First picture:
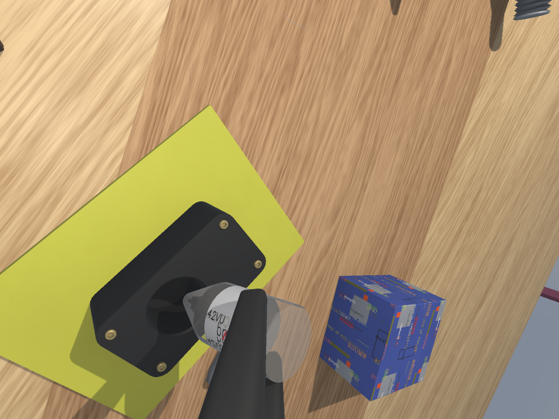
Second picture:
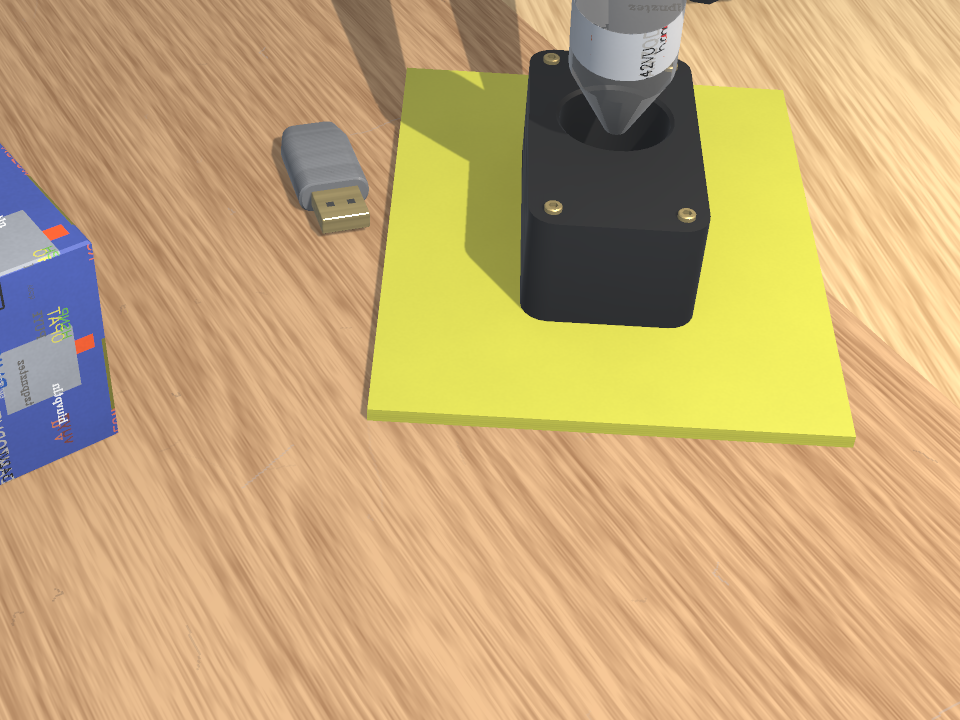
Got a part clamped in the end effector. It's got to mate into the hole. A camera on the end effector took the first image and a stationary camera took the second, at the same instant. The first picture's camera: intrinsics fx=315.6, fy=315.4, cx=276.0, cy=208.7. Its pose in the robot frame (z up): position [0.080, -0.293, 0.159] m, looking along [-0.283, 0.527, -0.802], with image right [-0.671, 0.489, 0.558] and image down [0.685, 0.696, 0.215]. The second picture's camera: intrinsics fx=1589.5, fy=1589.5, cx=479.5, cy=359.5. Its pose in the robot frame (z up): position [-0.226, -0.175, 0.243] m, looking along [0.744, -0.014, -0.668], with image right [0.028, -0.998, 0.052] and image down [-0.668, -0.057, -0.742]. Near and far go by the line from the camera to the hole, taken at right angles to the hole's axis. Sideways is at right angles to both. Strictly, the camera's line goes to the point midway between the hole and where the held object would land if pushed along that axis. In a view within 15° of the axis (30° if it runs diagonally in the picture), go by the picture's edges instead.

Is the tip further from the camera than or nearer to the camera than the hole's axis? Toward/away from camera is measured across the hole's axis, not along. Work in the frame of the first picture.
nearer

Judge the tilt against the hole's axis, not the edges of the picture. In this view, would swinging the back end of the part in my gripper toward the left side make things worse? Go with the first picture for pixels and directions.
No
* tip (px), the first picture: [188, 299]
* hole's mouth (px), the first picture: [179, 307]
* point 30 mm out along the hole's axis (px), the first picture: [205, 344]
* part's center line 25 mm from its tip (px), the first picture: [224, 314]
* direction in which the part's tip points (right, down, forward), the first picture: [-0.74, -0.05, 0.67]
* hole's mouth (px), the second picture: [615, 117]
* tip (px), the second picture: [615, 124]
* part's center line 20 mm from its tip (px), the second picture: [621, 67]
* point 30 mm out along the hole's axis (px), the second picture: [629, 6]
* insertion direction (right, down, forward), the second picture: [-0.05, 0.74, 0.67]
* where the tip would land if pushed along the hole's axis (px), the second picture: [615, 128]
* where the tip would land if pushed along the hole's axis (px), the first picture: [188, 298]
